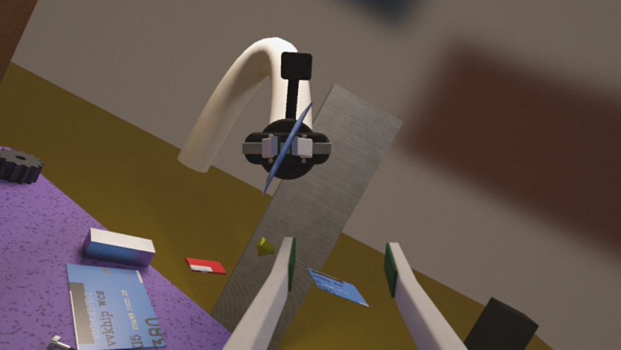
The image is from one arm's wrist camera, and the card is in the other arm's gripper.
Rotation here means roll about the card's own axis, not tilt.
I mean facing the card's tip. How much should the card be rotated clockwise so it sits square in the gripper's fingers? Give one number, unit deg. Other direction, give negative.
-28

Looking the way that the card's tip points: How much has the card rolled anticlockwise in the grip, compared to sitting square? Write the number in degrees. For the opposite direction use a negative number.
28
